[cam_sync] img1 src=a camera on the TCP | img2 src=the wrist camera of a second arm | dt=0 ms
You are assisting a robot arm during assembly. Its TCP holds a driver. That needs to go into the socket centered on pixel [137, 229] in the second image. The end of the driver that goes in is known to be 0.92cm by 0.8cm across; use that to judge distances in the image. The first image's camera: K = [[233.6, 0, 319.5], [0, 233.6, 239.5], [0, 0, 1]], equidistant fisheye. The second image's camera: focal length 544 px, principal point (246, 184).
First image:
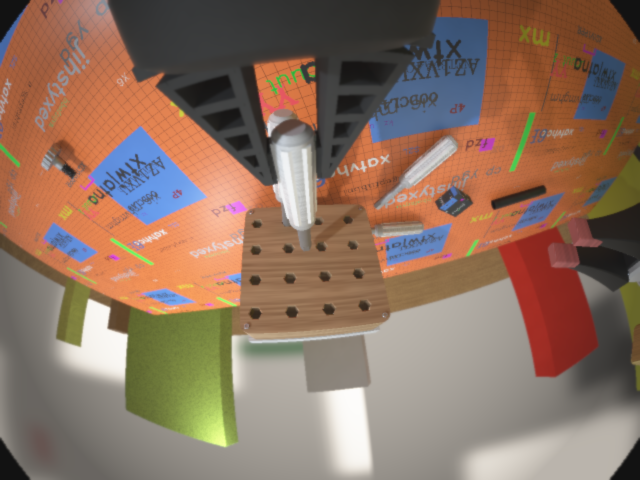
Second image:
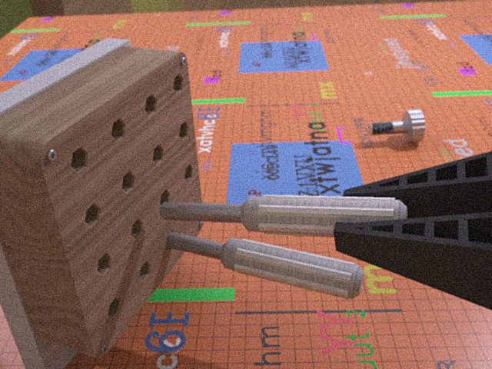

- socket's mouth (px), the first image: (321, 246)
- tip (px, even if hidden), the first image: (306, 246)
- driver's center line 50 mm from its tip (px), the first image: (302, 216)
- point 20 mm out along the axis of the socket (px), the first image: (323, 233)
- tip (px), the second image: (163, 210)
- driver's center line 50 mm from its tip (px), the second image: (256, 214)
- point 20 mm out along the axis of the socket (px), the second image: (172, 237)
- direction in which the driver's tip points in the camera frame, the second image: [-0.94, -0.02, 0.34]
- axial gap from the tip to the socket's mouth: 8 mm
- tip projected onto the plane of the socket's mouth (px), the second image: (150, 208)
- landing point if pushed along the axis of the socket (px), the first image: (305, 251)
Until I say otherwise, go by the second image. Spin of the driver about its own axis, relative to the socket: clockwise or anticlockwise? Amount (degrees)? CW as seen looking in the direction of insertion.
anticlockwise, 3°
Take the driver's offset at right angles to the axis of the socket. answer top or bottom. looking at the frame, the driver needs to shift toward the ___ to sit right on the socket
bottom
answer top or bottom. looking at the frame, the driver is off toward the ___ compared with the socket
top
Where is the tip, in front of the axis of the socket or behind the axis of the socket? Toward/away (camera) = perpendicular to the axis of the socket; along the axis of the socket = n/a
behind
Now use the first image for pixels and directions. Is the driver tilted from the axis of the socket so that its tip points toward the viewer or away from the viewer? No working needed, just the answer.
away
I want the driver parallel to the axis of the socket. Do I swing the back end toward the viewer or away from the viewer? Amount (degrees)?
away, 8°
